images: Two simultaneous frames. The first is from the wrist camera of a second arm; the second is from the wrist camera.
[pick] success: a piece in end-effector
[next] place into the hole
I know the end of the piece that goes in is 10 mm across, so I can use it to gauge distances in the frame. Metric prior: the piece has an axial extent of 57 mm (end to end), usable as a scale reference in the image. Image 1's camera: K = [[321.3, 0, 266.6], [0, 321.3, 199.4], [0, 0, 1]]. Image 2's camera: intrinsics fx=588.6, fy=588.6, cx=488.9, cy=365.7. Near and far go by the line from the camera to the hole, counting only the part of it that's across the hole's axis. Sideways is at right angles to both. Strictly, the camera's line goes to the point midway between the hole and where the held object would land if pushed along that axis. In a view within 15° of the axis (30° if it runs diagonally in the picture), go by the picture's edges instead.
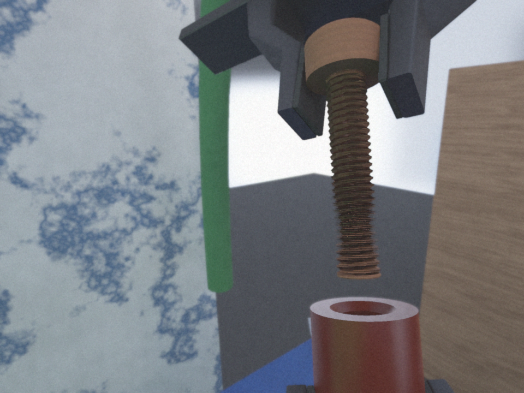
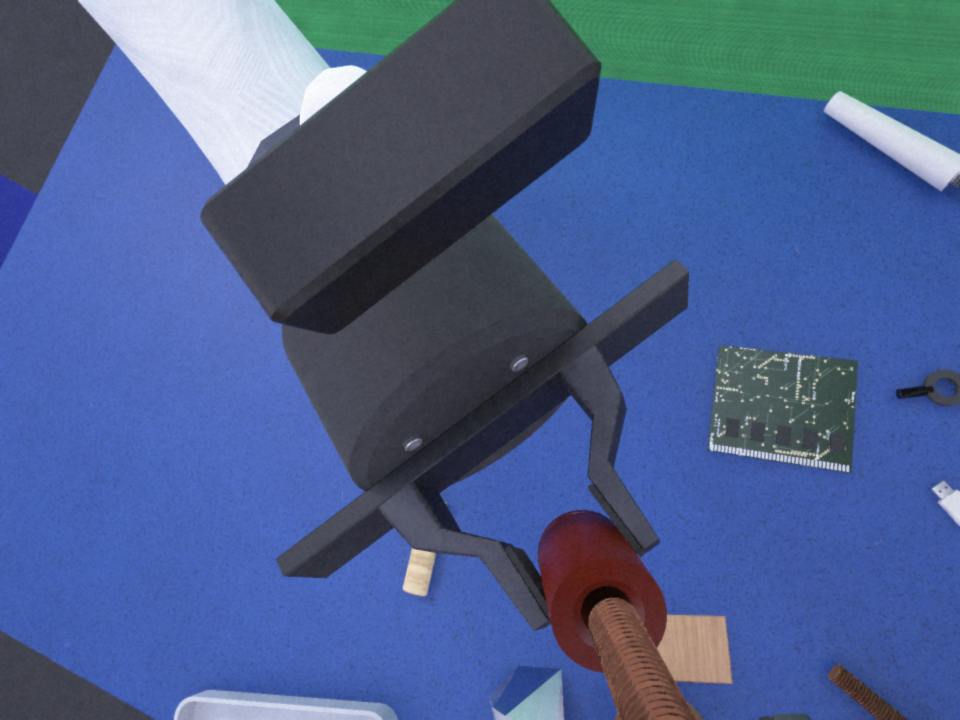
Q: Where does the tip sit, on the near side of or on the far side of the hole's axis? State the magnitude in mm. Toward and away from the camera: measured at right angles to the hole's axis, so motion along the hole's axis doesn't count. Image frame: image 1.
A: 2.1 mm to the near side

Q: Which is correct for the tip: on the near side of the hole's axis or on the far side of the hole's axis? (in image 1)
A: near side

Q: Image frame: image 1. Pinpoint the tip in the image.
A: [358, 276]

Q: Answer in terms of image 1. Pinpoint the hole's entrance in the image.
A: [361, 307]

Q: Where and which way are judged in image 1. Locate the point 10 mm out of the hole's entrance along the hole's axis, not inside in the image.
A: [358, 263]

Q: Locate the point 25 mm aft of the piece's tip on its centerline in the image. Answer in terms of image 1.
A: [351, 168]

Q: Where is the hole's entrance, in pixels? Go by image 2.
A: [608, 615]

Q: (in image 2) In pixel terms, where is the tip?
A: [613, 622]

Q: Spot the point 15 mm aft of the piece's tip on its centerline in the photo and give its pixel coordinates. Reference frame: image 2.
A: [631, 663]

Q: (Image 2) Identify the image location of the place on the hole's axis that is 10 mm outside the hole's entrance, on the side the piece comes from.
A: [619, 639]

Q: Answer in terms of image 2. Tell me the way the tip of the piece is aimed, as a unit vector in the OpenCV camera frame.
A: [0.01, -0.02, 1.00]

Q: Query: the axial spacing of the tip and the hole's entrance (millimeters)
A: 7.3

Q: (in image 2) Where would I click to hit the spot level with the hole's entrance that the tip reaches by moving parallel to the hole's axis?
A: [606, 605]

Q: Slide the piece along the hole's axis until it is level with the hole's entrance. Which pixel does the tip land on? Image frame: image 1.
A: [360, 309]
